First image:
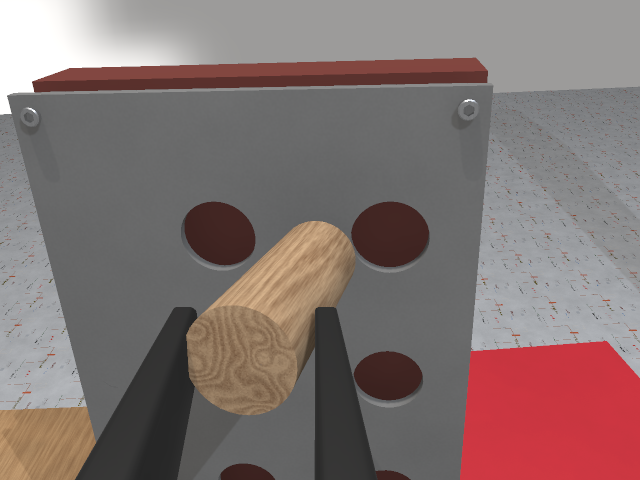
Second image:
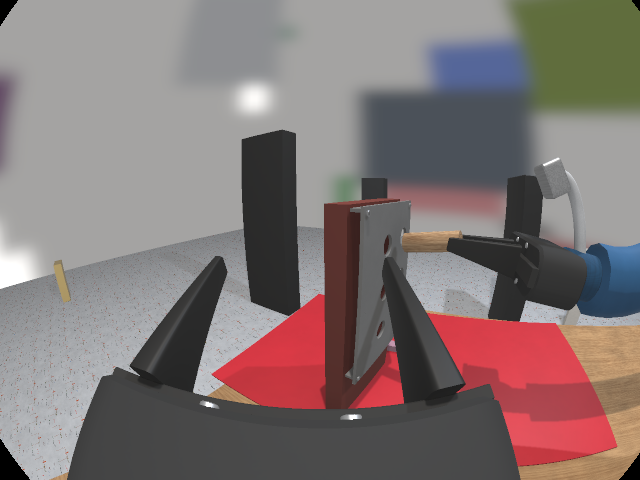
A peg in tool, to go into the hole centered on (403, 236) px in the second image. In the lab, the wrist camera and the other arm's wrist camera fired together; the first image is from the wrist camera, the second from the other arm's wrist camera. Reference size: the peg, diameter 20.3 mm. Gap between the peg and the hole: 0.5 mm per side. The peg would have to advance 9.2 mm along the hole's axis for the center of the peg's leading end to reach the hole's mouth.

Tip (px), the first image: (317, 258)
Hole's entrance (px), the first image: (389, 238)
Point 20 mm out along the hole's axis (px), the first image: (390, 273)
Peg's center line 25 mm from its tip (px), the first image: (292, 291)
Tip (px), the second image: (406, 242)
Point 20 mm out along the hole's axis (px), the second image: (420, 238)
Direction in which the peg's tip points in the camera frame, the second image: [-0.71, 0.04, 0.70]
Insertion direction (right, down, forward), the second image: [-0.80, -0.11, 0.59]
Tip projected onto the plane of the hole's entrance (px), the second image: (397, 241)
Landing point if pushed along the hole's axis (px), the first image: (320, 243)

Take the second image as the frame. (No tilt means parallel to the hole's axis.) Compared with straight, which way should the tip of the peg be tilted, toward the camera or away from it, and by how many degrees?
Toward the camera, 9°

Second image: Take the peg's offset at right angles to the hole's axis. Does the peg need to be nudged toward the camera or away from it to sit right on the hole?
Away from it

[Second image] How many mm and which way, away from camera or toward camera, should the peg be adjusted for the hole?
18.0 mm away from the camera.

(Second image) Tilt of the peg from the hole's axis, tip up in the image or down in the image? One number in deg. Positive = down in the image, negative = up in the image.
8

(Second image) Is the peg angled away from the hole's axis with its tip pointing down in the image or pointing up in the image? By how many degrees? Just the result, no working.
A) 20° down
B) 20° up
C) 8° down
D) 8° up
C

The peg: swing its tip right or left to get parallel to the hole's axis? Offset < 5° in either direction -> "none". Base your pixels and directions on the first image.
Left

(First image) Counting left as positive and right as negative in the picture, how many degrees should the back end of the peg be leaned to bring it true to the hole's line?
-8°
